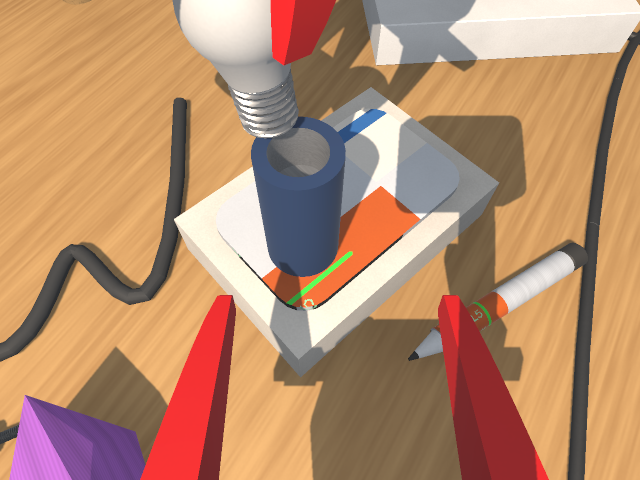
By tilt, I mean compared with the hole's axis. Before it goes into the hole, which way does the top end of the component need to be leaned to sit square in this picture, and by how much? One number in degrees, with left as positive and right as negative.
-6°

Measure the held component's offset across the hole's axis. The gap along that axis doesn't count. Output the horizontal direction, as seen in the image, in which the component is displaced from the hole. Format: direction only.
left

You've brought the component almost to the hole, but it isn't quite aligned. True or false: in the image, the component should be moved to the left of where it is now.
False

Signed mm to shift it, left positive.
-7 mm

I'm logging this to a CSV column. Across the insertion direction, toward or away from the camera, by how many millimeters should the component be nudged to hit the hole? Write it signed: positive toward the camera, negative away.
10

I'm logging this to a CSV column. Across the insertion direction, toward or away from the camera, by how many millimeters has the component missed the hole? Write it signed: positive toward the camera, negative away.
-10

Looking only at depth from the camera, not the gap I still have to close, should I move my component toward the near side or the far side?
Toward the near side.
